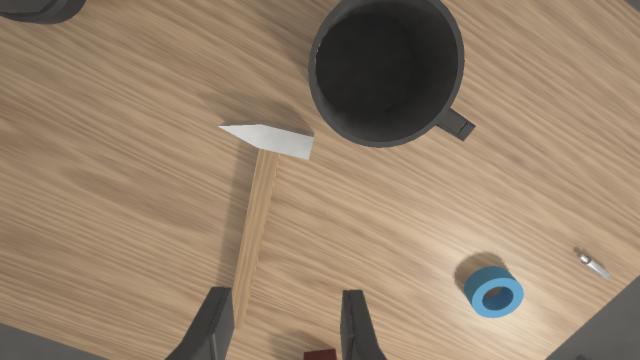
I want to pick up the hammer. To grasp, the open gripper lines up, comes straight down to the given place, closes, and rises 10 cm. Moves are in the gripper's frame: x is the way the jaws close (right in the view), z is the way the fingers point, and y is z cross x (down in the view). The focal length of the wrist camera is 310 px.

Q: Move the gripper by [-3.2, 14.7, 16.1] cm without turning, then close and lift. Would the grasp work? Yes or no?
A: No

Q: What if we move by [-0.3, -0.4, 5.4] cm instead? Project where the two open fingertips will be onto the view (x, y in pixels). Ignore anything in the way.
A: [251, 233] and [330, 235]
